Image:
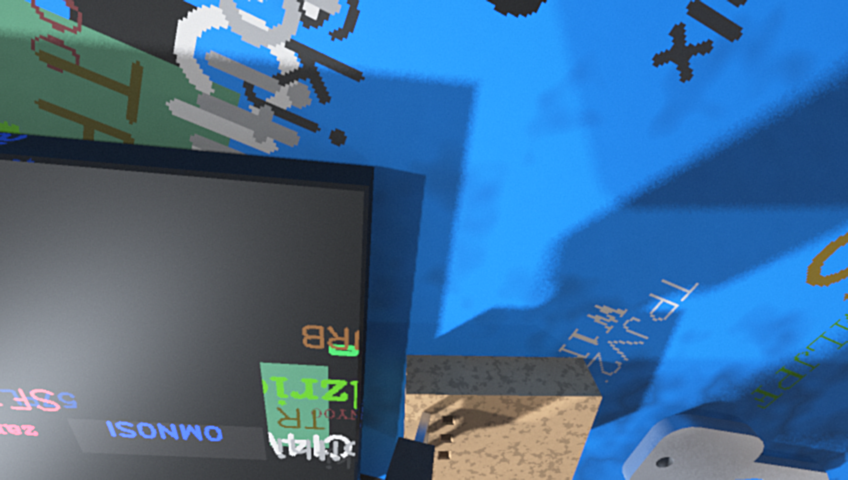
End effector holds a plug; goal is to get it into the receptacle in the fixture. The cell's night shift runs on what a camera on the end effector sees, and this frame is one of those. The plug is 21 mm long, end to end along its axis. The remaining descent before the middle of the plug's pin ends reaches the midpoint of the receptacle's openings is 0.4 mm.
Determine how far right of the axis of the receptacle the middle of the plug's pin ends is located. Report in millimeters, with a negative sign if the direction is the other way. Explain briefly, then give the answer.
Leading end at (424, 434), receptacle at (446, 438)
Gap along the axis ≈ 0.4 mm
Pushed straight in, it lands at (424, 432)
Its miss has a component of 21.0 px left
Scale that way ≈ 5.34 px/mm
Offset = 21.0 / 5.34 = 3.9 mm
So: -3.9

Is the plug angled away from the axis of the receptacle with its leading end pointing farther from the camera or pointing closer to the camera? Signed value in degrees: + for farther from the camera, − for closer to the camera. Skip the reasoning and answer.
1

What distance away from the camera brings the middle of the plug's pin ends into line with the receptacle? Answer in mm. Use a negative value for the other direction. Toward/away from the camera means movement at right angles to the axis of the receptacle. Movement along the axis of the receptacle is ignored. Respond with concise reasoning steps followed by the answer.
Leading end at (424, 434), receptacle at (446, 438)
Gap along the axis ≈ 0.4 mm
Pushed straight in, it lands at (424, 432)
Its miss has a component of 7.2 px closer to the camera
Scale that way ≈ 3.45 px/mm
Offset = 7.2 / 3.45 = 2.1 mm
So: 2.1

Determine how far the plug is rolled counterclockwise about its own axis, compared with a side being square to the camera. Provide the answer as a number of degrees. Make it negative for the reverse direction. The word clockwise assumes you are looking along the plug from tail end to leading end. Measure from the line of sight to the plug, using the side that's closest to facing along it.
7

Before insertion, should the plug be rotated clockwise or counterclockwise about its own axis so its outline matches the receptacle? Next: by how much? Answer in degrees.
0°

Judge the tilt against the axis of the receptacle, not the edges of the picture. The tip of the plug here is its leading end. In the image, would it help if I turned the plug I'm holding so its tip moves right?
No

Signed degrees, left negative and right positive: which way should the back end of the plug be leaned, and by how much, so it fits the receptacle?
+15°
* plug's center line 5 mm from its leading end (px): (418, 458)
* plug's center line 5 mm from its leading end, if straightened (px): (425, 459)
